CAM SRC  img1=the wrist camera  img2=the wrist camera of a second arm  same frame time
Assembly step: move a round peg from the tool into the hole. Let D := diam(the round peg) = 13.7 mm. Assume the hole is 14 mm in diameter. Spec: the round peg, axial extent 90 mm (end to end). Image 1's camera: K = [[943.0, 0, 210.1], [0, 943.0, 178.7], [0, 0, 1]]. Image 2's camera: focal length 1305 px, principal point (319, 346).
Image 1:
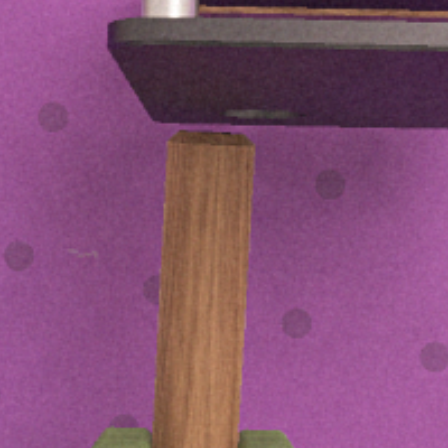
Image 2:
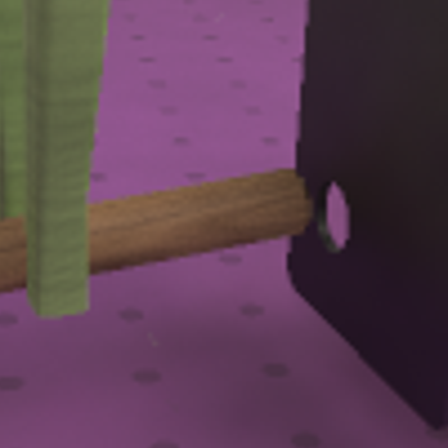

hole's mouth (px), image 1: (262, 114)
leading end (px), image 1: (211, 132)
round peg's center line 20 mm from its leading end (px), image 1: (204, 259)
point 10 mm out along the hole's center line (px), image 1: (261, 178)
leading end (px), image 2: (301, 199)
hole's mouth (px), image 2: (331, 216)
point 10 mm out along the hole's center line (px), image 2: (286, 222)
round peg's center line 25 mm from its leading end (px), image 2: (183, 221)
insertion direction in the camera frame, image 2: [0.89, -0.15, 0.42]
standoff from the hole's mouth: 3.0 mm
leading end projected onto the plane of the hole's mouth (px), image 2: (314, 198)
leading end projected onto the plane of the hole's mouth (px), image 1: (212, 112)
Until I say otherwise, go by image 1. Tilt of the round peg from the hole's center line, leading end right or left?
right
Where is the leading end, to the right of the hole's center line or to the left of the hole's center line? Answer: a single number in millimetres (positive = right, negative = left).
-7.8
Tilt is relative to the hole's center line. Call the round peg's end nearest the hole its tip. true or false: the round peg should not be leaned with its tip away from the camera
false
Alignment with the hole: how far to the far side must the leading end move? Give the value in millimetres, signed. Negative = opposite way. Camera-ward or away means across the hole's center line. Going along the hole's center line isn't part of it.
1.2
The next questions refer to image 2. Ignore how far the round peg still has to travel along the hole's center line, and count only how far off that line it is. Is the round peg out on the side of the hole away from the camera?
Yes
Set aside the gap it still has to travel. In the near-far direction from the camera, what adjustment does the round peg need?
Move it nearer the camera.
